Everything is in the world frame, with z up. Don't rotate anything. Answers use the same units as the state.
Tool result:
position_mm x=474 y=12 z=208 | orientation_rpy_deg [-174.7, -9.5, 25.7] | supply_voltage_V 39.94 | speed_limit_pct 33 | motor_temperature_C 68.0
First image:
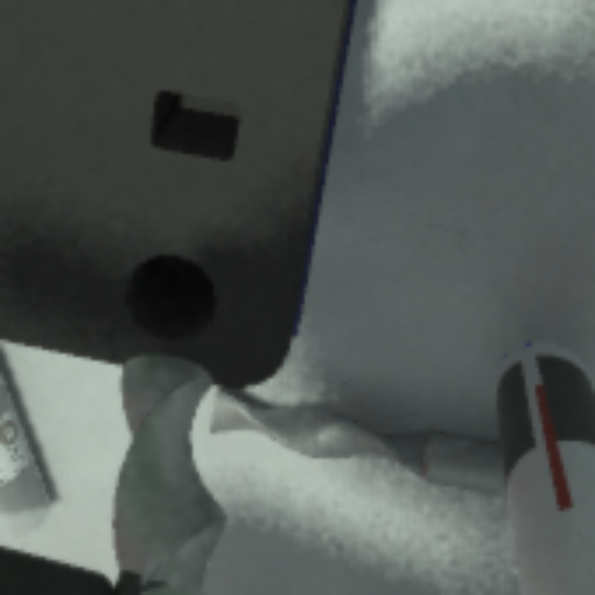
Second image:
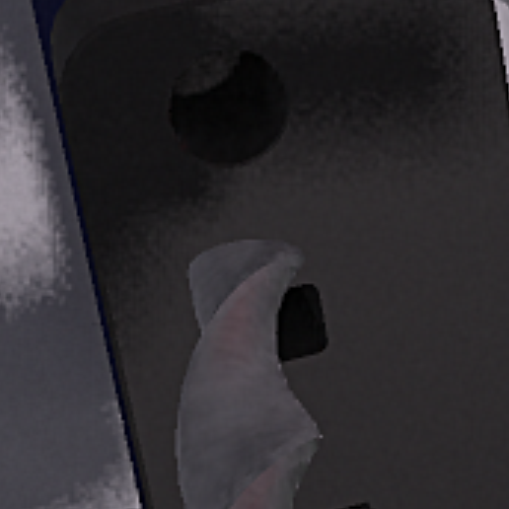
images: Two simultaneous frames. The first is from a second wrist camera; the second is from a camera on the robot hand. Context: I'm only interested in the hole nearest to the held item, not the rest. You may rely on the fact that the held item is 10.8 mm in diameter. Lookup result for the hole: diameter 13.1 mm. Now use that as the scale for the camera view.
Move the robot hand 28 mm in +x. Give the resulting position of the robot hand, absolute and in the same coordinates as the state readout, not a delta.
x=502 y=12 z=208
